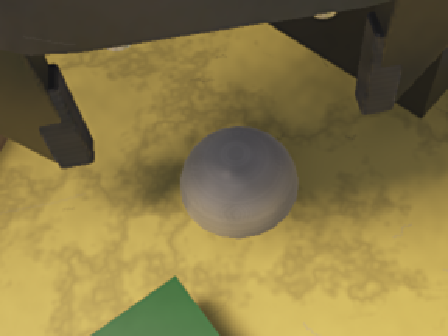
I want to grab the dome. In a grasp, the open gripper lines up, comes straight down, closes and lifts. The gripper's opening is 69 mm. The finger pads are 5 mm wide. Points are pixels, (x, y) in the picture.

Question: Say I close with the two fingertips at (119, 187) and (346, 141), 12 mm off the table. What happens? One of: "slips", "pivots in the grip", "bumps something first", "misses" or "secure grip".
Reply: slips
